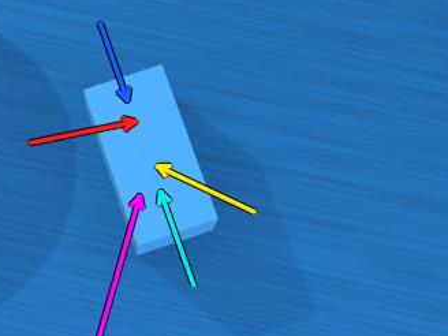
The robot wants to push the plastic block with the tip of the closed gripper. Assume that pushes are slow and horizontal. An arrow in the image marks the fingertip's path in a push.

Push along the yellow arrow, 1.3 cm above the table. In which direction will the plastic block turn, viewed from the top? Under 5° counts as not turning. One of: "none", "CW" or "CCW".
CW
